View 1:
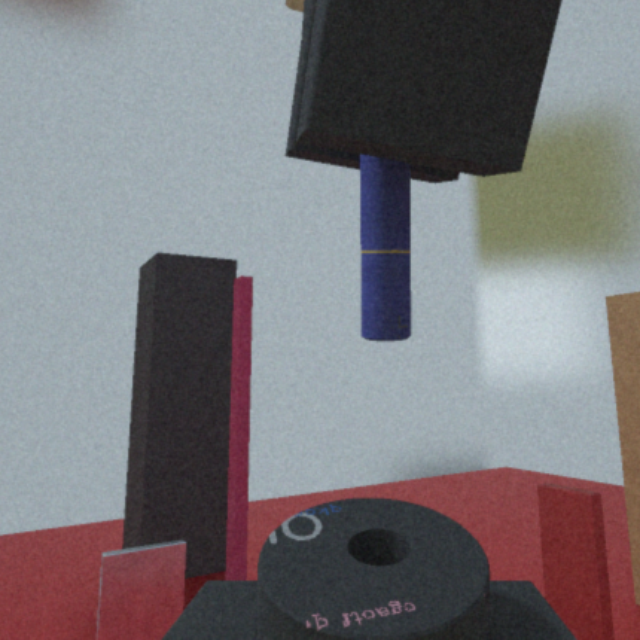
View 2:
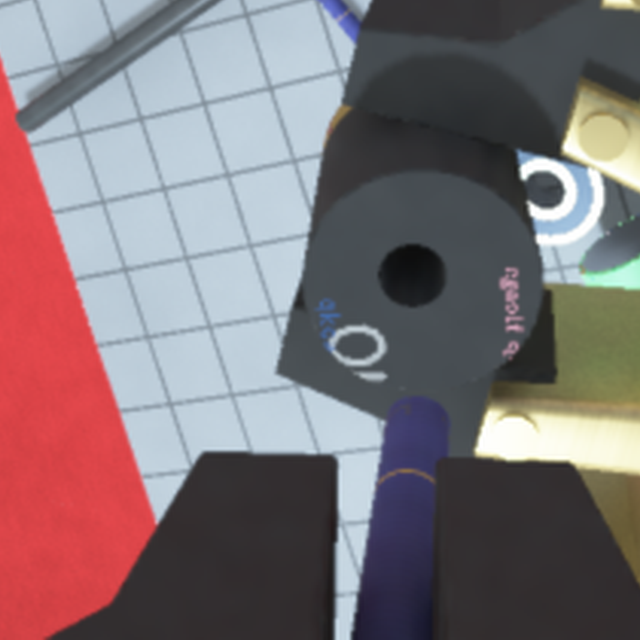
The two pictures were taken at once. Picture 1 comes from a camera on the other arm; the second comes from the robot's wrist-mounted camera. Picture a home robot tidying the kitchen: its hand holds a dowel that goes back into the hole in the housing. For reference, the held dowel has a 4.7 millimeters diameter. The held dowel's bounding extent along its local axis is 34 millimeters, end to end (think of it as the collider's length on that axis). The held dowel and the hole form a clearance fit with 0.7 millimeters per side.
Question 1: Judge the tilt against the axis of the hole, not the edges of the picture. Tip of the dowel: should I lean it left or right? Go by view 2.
Left.

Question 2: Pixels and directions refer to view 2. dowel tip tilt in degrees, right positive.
5
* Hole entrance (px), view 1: (378, 546)
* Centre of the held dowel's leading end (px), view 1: (386, 338)
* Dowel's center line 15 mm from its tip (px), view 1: (385, 176)
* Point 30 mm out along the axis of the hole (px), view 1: (387, 234)
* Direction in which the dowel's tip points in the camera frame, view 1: [0.01, 1.00, 0.01]
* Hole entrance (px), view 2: (412, 275)
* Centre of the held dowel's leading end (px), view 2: (418, 422)
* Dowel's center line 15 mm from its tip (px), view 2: (398, 588)
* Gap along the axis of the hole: 20.4 mm
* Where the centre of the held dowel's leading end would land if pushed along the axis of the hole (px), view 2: (415, 275)
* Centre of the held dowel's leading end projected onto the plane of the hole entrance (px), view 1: (380, 547)

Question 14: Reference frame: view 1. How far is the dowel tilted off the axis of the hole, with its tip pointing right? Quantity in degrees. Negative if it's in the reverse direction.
+2

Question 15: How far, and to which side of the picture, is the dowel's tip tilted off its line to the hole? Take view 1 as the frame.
2° to the right
